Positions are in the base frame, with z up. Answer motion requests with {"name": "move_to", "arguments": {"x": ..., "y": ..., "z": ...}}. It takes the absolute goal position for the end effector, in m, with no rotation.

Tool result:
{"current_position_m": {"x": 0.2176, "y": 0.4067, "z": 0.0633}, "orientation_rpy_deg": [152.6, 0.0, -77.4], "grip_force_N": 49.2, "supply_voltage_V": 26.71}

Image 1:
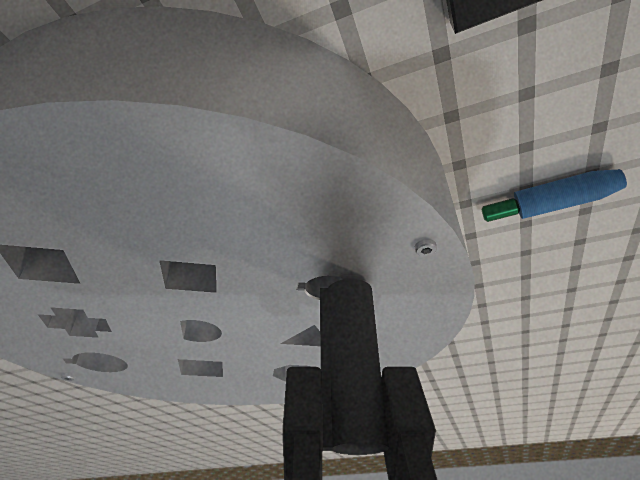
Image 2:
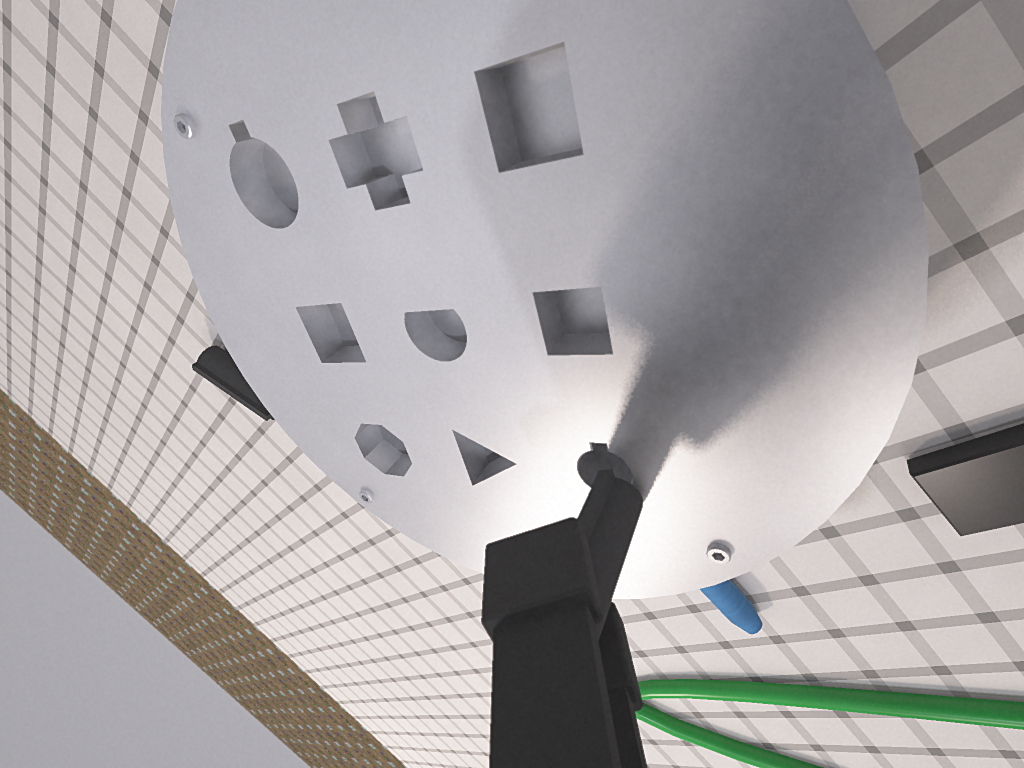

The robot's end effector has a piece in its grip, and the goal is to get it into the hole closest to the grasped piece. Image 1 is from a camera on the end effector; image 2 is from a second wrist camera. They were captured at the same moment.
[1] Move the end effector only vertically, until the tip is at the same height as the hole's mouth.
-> {"name": "move_to", "arguments": {"x": 0.2176, "y": 0.4067, "z": 0.0616}}
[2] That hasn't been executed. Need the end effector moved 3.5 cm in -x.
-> {"name": "move_to", "arguments": {"x": 0.1826, "y": 0.4067, "z": 0.0633}}
